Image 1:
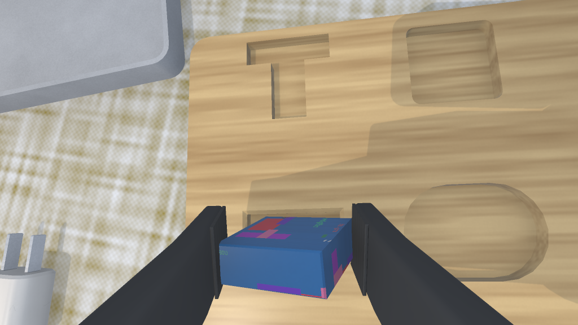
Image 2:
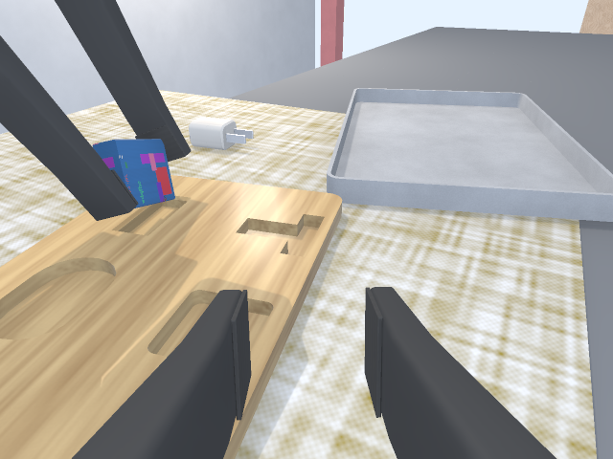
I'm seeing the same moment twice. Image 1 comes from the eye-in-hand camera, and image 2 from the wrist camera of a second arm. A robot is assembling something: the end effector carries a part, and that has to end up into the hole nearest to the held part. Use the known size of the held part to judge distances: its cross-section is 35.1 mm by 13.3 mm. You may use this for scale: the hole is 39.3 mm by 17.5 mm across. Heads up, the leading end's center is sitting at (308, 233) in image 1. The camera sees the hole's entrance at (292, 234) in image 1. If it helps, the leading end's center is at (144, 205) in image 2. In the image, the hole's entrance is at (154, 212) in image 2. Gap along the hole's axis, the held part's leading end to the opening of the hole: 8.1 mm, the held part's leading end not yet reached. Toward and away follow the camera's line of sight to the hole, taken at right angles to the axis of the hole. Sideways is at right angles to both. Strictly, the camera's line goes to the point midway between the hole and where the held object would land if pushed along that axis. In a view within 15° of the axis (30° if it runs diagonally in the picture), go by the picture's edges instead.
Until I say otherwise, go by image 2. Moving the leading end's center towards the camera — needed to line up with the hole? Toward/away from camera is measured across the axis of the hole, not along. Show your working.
Leading end at (144, 205), hole at (154, 212)
Gap along the axis ≈ 8.1 mm
Pushed straight in, it lands at (147, 219)
Its miss has a component of 5.3 px towards the camera
Scale that way ≈ 0.87 px/mm
Offset = 5.3 / 0.87 = 6.1 mm
Final answer: no

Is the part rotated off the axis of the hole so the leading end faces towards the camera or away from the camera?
towards

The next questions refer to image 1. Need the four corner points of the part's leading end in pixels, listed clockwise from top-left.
(267, 217), (350, 219), (353, 252), (271, 246)

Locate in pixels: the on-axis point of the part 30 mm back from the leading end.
(270, 266)

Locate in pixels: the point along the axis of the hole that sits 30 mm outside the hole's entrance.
(279, 241)

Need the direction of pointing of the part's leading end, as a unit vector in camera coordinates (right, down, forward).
[0.43, -0.11, 0.90]

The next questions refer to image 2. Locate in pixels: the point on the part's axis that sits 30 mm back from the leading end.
(130, 145)

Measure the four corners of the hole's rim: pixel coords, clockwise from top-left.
(116, 228), (160, 195), (187, 198), (147, 233)

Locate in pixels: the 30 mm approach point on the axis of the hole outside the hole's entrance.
(142, 159)

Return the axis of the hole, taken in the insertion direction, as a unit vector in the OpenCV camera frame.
[0.01, 0.86, 0.51]

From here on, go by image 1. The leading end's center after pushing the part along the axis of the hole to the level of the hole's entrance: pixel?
(309, 232)

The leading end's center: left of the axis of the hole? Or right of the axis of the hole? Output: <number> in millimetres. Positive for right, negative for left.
7.2
